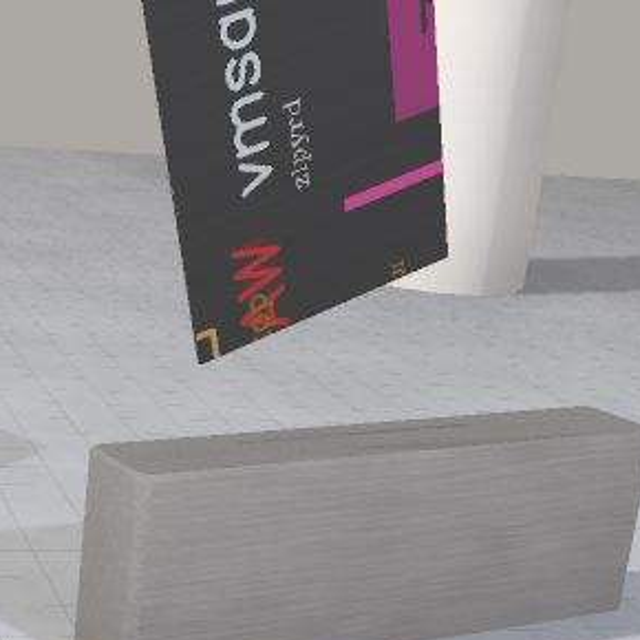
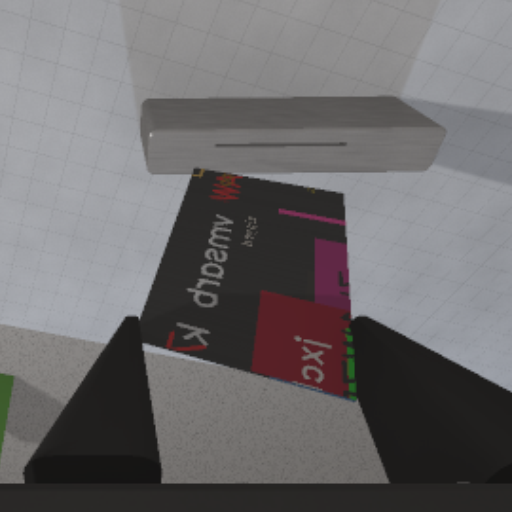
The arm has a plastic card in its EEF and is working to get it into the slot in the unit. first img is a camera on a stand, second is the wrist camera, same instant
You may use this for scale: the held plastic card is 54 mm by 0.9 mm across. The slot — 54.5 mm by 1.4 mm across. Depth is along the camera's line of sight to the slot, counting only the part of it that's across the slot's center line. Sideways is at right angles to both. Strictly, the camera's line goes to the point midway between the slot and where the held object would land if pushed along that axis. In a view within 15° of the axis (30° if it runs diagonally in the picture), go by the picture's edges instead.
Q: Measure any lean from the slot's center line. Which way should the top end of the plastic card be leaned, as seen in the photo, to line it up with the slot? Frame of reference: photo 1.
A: Right
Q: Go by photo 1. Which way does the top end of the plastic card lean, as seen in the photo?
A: Left
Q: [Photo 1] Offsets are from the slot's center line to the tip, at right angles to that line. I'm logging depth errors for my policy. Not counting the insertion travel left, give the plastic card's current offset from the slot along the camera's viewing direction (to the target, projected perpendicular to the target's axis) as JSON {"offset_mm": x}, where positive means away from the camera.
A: {"offset_mm": -11}
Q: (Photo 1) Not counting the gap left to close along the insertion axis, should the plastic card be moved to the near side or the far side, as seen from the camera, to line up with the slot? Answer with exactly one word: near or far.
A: far
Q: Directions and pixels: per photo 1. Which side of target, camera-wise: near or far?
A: Near.
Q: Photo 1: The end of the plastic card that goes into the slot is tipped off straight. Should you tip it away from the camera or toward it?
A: toward
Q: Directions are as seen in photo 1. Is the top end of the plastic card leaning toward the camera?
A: Yes
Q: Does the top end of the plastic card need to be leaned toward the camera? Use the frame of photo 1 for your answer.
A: No
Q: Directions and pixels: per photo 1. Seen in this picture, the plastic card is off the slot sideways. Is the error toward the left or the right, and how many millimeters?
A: Toward the left, 8 mm
